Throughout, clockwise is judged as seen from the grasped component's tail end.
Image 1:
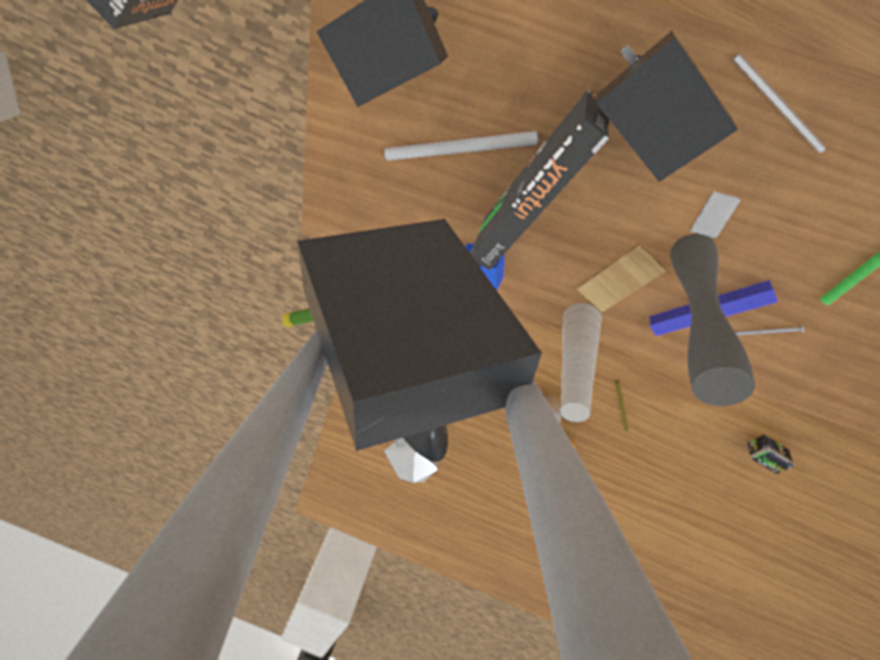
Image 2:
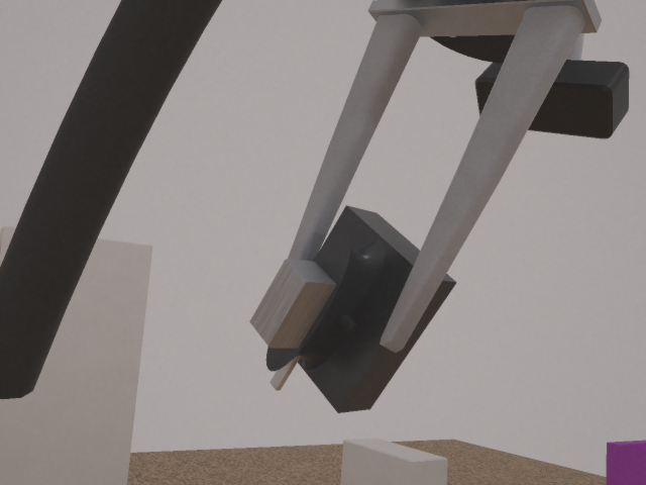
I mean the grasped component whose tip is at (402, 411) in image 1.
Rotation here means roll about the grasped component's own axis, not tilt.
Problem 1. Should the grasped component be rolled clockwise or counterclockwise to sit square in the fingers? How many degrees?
Clockwise, 23°
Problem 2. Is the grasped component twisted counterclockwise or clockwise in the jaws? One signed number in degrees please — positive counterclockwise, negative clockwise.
23
